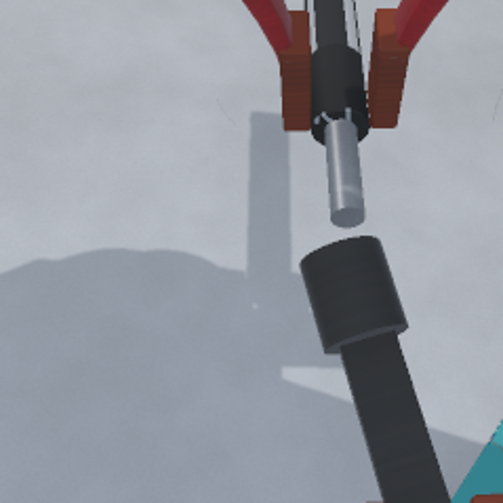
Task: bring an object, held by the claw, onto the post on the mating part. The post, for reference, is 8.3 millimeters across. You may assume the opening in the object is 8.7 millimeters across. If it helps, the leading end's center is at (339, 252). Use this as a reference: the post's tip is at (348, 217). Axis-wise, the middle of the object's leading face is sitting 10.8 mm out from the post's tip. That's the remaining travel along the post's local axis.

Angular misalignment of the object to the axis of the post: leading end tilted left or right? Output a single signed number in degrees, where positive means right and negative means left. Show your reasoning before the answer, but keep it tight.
Leading end at (339, 252)
50 mm back along its center line: (410, 481)
If it were straight, that would be at (356, 478)
The difference has a component of 54.8 px right
At about 5.15 px/mm, that's 54.8 / 5.15 = 10.6 mm
Its tail end leans asin(10.6 / 50) = 12° that way, so its leading end points left
=> -12

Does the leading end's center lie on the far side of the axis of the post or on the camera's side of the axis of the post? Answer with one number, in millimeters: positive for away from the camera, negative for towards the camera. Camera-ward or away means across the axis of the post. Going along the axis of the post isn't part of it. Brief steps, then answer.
Leading end at (339, 252), post at (348, 217)
Gap along the axis ≈ 10.8 mm
Pushed straight on, it lands at (336, 214)
Its miss has a component of 4.6 px towards the camera
Scale that way ≈ 2.5 px/mm
Offset = 4.6 / 2.5 = 1.8 mm
=> -1.8

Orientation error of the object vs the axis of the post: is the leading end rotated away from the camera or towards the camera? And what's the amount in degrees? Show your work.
If it were straight, the object would be seen about 56° from end-on
It's seen about 74° from end-on
Its tail end leans 74 - 56 = 18° away from the camera, so its leading end points towards the camera
=> 18 degrees towards
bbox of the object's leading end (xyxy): [299, 235, 380, 269]
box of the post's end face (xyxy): [330, 207, 365, 228]
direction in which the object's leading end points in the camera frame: [-0.29, -0.88, 0.38]
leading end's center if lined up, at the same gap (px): (351, 256)
